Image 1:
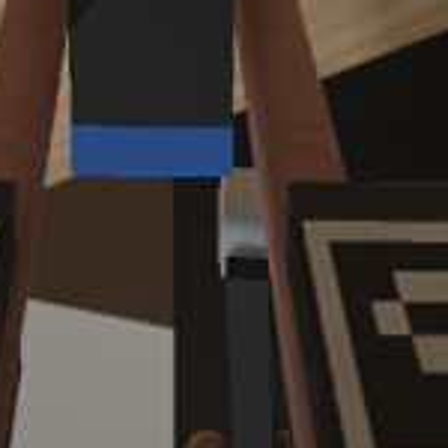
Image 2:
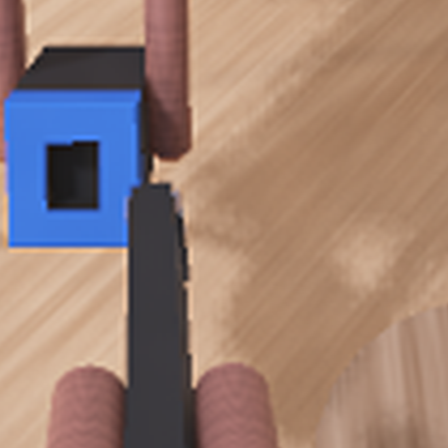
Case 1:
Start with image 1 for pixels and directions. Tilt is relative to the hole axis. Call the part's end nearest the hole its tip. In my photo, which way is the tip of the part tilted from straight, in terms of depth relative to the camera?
Toward the camera
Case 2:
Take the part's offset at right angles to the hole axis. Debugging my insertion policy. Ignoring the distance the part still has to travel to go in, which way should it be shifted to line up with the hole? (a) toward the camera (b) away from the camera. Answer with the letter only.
a
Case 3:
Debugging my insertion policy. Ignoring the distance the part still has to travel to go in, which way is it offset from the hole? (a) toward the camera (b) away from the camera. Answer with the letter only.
b
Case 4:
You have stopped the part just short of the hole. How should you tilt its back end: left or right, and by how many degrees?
Left, 2.7°
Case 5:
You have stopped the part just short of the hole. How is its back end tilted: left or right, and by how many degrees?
Right, 2.7°
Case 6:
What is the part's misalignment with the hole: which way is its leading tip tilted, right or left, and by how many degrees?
Left, 2.7 degrees
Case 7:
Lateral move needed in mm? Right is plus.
-12.5 mm
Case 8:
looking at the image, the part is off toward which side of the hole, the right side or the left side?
the right side
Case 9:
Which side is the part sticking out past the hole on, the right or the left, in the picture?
right
